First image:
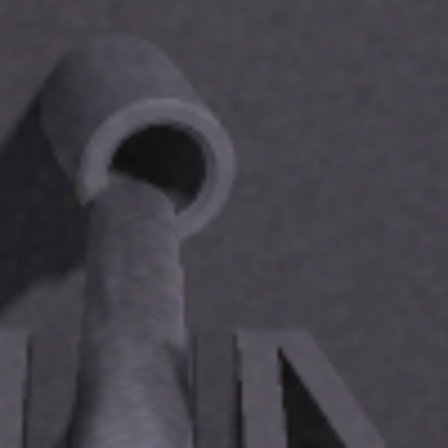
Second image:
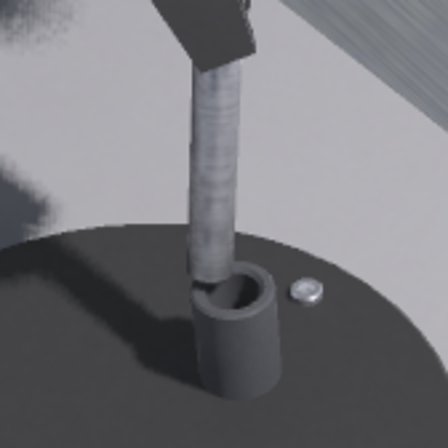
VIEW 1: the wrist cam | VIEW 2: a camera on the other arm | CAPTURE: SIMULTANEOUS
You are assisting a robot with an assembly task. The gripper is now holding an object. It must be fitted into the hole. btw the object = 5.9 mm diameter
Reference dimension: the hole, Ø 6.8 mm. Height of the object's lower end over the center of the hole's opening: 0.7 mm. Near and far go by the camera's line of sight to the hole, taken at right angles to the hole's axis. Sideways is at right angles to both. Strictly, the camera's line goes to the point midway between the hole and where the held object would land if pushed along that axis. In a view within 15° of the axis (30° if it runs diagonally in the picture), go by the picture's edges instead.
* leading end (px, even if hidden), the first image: [132, 221]
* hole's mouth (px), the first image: [158, 176]
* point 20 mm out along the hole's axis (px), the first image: [237, 298]
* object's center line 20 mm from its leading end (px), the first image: [132, 315]
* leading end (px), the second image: [209, 274]
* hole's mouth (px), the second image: [232, 287]
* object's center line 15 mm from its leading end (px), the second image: [213, 168]
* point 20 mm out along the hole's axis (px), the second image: [221, 164]
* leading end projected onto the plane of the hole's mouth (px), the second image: [209, 279]
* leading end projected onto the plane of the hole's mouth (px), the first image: [130, 217]
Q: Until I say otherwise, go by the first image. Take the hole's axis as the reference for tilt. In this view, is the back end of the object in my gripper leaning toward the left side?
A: Yes
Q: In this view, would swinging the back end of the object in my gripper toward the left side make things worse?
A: Yes
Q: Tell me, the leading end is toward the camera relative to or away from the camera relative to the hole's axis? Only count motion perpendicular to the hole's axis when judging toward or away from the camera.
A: away
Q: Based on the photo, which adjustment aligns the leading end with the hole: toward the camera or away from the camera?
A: toward
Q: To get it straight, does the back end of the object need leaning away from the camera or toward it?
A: Away from the camera
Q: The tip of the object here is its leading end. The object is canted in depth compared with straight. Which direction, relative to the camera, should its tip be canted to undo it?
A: Toward the camera
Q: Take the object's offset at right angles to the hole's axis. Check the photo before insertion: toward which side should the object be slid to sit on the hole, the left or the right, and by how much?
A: The right, 3 mm
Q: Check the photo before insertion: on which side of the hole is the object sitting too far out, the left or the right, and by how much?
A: The left, 3 mm
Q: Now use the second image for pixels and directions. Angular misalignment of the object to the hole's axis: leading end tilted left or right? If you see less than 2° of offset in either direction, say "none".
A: left
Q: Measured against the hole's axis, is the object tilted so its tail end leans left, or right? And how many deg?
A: right, 7°
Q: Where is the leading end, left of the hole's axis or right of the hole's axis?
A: left
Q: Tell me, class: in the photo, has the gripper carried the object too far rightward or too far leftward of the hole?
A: It has carried it too far leftward.
